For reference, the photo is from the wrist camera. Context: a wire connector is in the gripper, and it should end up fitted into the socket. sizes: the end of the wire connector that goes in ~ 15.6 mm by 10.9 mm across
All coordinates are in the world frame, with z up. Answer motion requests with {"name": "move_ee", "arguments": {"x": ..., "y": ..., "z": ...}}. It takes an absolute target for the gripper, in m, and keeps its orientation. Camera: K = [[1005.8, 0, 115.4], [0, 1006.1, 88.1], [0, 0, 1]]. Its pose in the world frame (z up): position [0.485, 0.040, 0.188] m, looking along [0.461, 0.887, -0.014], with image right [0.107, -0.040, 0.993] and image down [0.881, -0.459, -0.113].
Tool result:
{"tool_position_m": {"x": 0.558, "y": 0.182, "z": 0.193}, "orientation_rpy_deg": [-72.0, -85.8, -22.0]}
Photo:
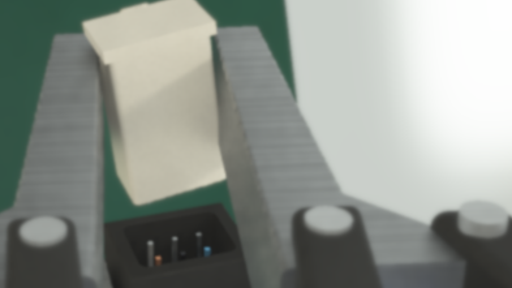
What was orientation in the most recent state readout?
[-72.0, -85.8, -22.0]
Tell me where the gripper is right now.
{"x": 0.558, "y": 0.182, "z": 0.193}
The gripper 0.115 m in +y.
{"name": "move_ee", "arguments": {"x": 0.558, "y": 0.297, "z": 0.193}}
